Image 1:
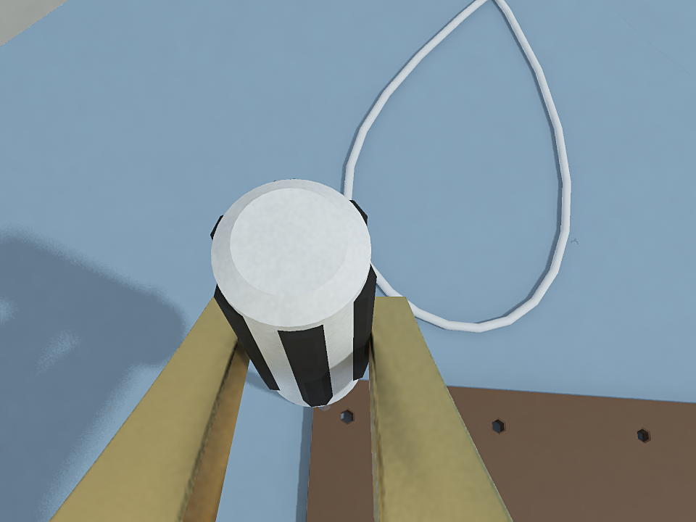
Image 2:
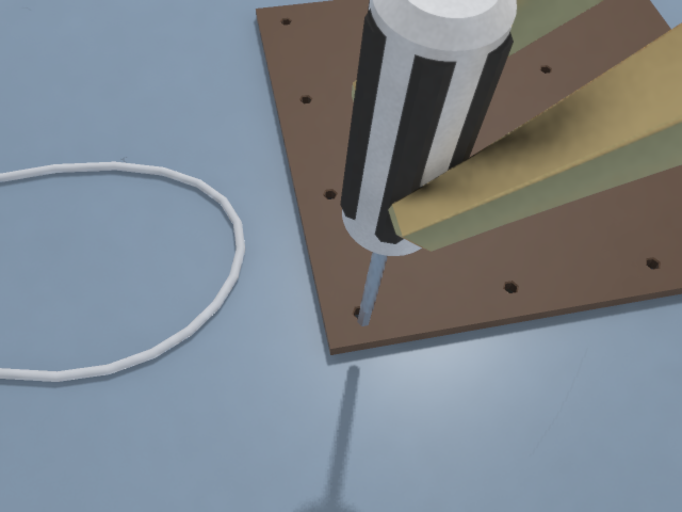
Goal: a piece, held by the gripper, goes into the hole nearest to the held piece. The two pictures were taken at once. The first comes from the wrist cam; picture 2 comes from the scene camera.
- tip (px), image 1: (324, 405)
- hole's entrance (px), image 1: (347, 416)
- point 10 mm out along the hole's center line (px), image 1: (351, 409)
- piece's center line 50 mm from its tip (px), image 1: (316, 366)
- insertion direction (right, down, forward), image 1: [-0.12, 0.40, 0.91]
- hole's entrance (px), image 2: (360, 312)
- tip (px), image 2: (363, 321)
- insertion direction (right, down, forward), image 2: [-0.02, 0.57, 0.82]
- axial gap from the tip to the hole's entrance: 8 mm
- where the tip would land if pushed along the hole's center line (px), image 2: (362, 335)
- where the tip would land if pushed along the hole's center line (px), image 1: (322, 410)
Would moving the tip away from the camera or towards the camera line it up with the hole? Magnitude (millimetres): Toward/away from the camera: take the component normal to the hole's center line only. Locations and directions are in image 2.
away, 8 mm
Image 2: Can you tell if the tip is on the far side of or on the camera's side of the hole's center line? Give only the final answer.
camera's side
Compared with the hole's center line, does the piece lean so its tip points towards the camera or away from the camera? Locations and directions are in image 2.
away
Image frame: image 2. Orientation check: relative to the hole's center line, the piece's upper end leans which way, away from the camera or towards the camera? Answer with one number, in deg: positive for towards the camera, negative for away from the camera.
+6
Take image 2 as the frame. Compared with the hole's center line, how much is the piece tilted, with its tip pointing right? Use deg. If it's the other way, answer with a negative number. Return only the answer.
-3
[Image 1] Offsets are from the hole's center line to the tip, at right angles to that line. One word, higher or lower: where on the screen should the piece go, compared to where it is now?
lower
